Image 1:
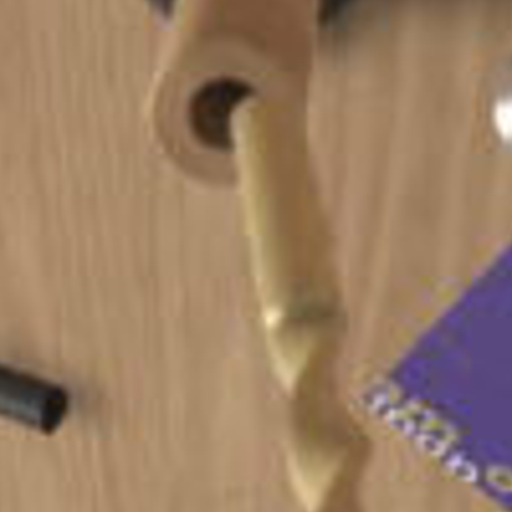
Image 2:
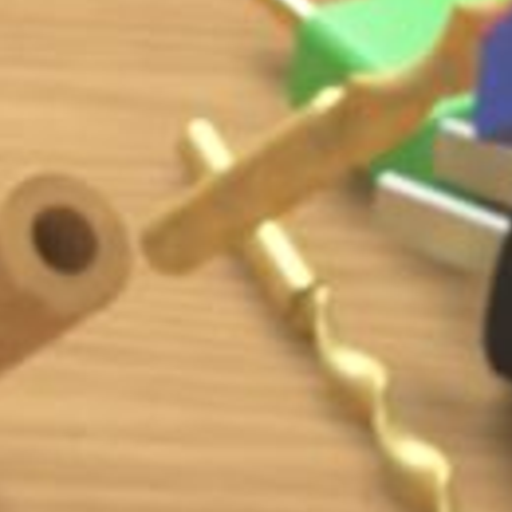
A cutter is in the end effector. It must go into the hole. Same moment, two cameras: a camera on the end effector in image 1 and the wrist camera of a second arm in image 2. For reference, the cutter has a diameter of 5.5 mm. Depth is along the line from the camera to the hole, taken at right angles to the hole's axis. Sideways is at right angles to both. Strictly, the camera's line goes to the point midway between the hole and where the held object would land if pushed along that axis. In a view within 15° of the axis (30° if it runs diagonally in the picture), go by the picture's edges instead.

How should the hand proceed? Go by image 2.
Swing the cutter's back end 11 degrees to the far side, pivoting on its leading end. Shift the cutter 5.3 mm toward the top of the picture. Then slide it straight in.
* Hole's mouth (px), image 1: [225, 114]
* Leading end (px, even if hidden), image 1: [267, 120]
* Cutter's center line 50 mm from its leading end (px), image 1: [337, 486]
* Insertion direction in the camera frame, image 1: [0.14, -0.41, 0.90]
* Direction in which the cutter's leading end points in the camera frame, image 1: [0.00, -0.53, 0.85]
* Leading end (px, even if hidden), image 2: [169, 244]
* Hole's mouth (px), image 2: [64, 239]
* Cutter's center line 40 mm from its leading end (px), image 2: [411, 85]
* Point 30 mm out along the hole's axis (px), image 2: [259, 96]
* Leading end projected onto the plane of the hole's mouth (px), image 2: [98, 293]
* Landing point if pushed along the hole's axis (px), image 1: [274, 73]

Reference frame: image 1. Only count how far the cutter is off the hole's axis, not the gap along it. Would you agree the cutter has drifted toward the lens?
Yes

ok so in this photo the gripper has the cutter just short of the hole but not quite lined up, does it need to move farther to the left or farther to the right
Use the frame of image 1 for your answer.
farther to the left

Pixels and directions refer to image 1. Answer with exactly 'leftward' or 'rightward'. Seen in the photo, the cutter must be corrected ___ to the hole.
leftward
